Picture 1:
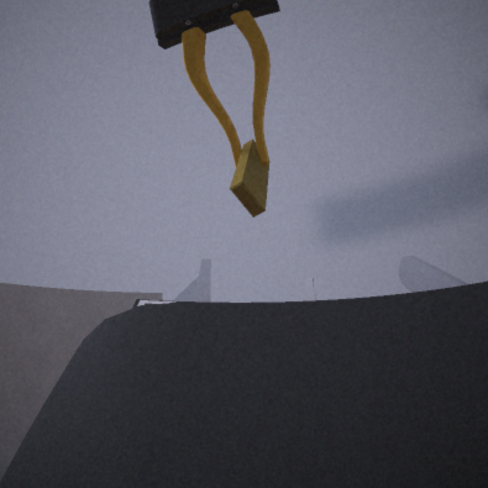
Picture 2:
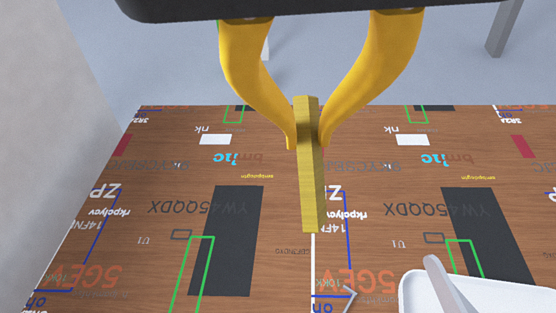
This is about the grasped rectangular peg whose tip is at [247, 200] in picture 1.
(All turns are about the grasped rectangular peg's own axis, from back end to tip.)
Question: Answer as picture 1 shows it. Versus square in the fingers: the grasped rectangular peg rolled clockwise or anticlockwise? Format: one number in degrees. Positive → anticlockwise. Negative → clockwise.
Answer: 19.8

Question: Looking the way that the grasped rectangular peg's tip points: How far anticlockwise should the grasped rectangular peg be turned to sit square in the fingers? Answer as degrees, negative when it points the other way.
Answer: 19.8

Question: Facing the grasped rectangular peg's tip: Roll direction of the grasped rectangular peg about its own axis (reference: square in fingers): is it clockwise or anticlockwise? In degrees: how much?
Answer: Anticlockwise, 19.8 degrees
